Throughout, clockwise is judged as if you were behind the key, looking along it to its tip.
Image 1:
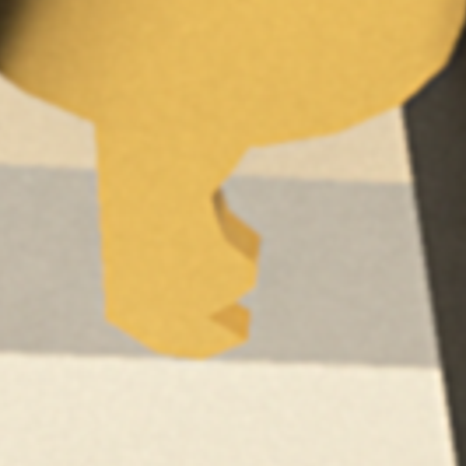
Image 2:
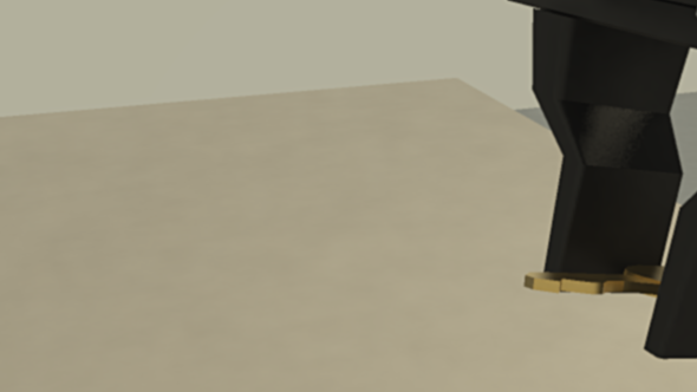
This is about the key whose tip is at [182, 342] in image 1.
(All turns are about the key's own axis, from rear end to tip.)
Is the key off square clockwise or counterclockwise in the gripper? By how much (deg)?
9° clockwise

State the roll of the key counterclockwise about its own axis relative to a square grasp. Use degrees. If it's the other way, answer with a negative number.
-9
